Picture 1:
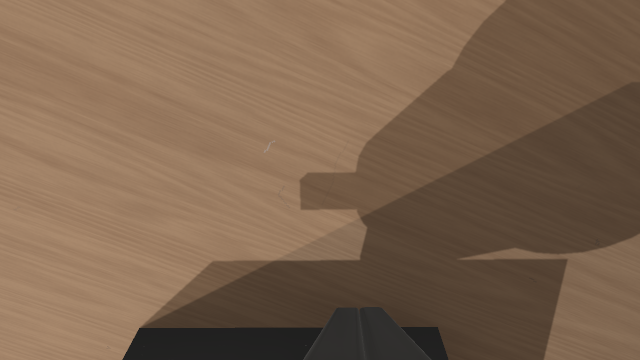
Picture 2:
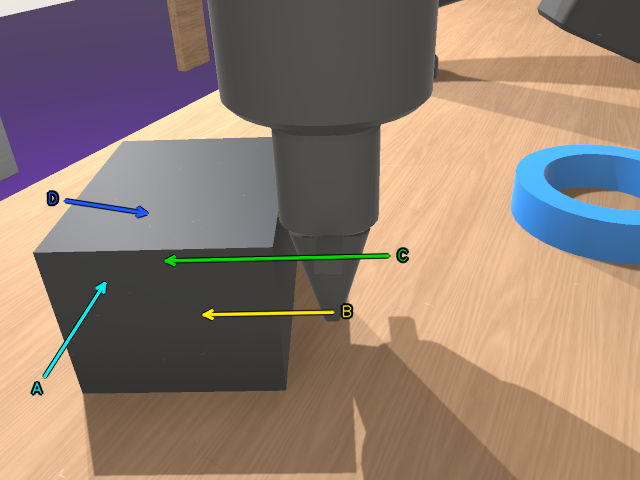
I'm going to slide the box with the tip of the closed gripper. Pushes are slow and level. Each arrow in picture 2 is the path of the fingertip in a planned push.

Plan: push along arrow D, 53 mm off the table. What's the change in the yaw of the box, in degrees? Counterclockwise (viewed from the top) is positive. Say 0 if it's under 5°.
0
